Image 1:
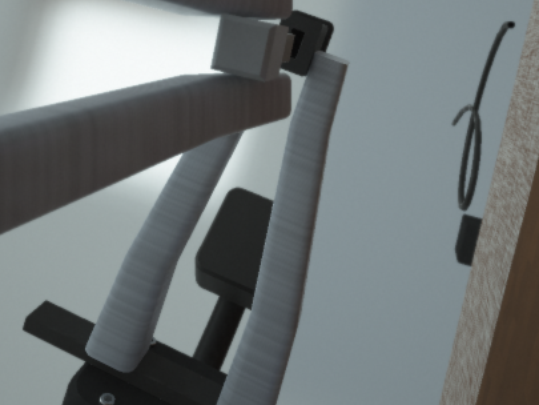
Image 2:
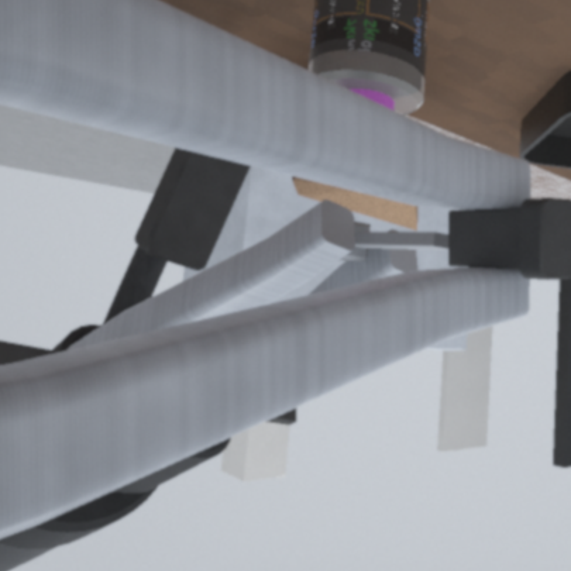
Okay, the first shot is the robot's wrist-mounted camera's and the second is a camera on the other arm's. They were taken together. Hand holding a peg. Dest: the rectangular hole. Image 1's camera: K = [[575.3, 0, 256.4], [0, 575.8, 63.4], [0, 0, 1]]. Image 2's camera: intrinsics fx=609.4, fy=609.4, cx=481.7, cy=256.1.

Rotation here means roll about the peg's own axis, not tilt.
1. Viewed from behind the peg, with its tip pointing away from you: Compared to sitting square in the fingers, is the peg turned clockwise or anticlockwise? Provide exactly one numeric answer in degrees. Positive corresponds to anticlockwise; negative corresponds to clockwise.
-11
